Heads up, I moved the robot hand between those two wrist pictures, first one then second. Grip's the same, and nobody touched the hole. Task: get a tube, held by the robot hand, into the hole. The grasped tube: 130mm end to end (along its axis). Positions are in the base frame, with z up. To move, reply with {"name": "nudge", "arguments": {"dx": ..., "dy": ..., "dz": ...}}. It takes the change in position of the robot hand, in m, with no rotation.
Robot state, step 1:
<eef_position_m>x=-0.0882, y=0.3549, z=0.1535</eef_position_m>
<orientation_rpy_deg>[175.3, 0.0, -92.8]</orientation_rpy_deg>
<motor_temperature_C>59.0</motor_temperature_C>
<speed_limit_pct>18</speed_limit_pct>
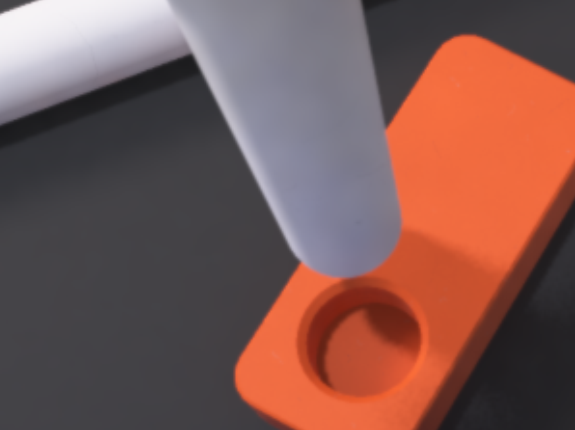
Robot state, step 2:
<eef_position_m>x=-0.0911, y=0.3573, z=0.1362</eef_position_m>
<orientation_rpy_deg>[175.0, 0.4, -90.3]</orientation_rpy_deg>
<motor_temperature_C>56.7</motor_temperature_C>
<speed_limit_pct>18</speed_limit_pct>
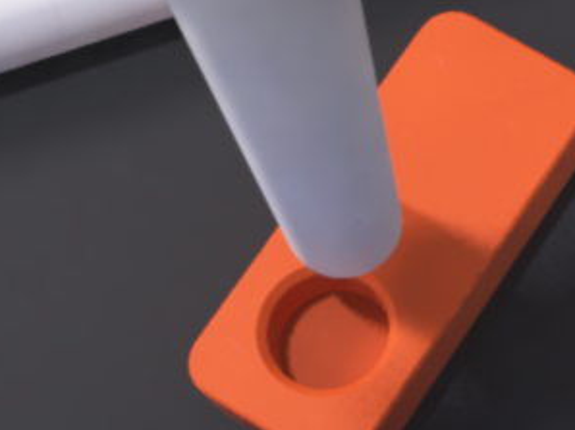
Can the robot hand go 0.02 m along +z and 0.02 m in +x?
{"name": "nudge", "arguments": {"dx": 0.0200, "dy": 0.0000, "dz": 0.0200}}
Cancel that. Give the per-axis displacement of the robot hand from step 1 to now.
x=-0.0029, y=0.0024, z=-0.0173
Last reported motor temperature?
56.7 C
